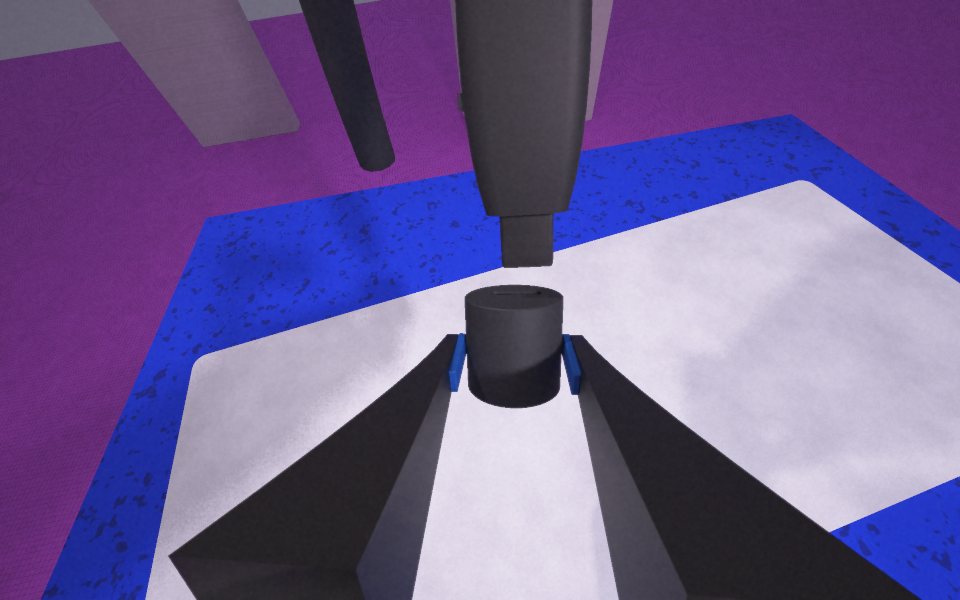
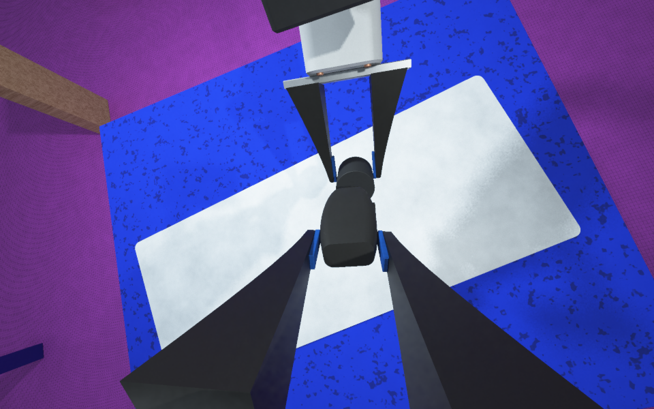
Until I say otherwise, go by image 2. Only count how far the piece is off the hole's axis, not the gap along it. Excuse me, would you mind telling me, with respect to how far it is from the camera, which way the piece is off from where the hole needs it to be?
Too near the camera
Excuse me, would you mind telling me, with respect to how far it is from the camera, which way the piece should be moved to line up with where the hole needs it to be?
Farther from the camera
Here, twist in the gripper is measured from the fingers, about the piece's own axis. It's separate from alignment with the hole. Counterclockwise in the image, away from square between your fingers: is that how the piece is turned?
Yes
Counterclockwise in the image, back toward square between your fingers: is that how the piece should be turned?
No
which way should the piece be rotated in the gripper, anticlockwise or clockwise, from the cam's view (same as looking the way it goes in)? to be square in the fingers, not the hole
clockwise
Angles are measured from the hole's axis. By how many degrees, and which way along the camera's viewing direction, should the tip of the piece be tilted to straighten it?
9° toward the camera
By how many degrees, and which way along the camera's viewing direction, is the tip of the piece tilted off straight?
9° away from the camera
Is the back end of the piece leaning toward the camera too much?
Yes
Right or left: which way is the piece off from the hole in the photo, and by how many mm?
Left, 4.6 mm
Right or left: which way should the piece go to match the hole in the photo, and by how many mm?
Right, 4.6 mm
